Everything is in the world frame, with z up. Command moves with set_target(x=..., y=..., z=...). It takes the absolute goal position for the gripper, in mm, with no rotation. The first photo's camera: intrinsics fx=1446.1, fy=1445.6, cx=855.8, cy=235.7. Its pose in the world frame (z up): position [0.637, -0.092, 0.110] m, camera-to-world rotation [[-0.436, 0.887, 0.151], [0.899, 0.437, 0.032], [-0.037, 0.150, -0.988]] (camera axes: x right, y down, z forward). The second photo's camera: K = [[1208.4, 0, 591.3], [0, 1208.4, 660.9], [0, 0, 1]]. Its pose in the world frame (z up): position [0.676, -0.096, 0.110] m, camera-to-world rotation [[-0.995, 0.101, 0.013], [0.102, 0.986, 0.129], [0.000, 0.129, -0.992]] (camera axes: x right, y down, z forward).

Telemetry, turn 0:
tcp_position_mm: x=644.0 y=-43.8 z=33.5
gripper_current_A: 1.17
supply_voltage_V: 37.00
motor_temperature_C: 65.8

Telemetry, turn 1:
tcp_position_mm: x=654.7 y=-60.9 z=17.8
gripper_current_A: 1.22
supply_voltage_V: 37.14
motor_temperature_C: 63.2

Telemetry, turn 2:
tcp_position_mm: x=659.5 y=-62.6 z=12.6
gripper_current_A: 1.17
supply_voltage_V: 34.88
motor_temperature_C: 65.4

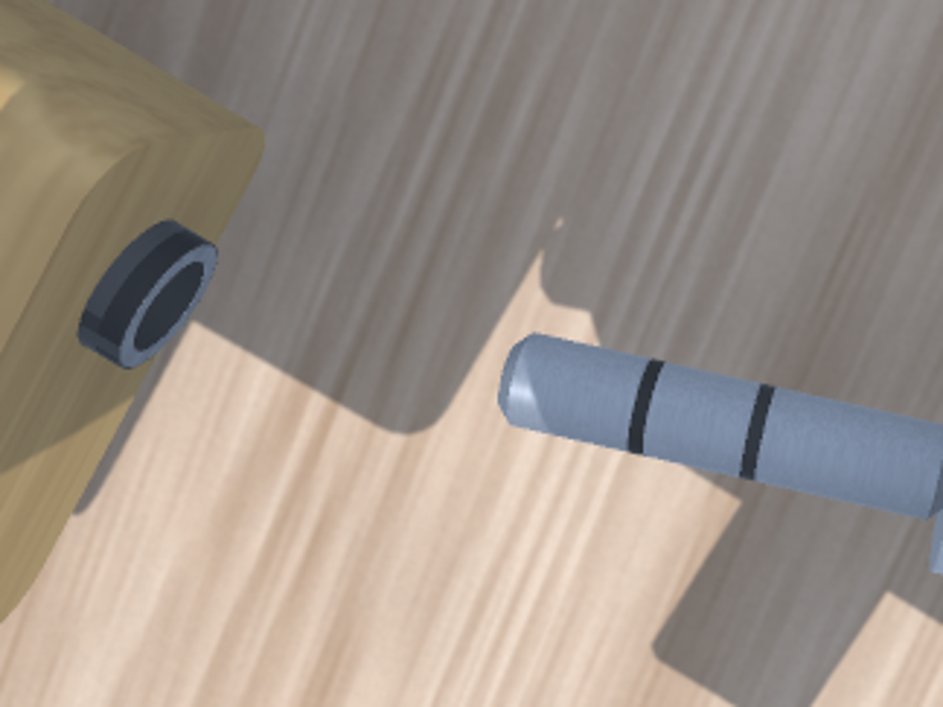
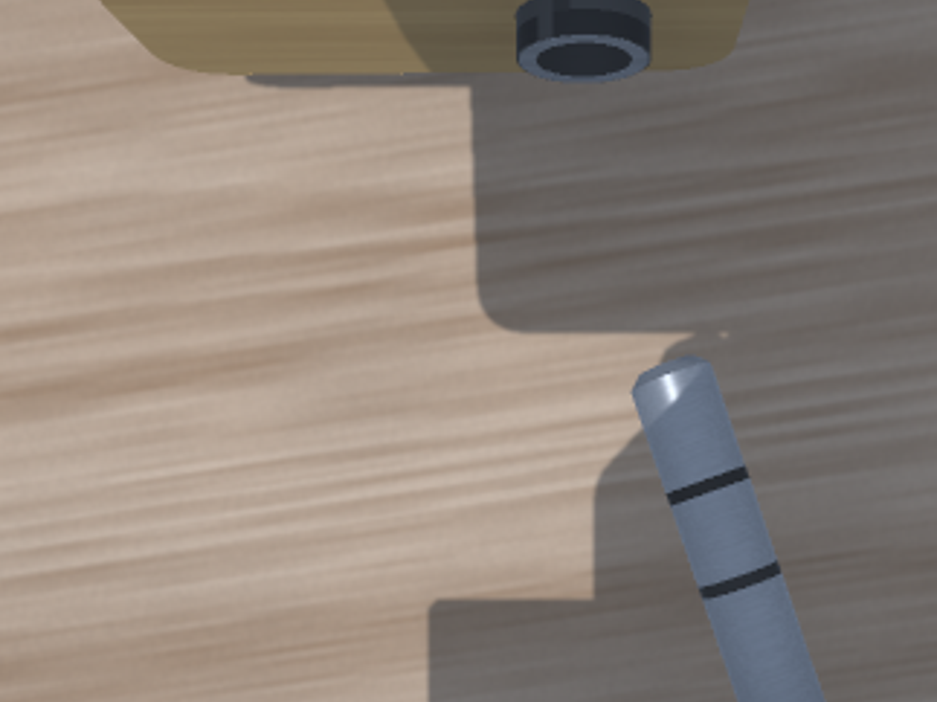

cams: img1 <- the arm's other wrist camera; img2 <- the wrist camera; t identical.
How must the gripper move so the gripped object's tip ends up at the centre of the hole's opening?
set_target(x=663.5, y=-83.4, z=16.8)
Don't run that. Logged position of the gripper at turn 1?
x=654.7 y=-60.9 z=17.8
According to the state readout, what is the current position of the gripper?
x=659.5 y=-62.6 z=12.6
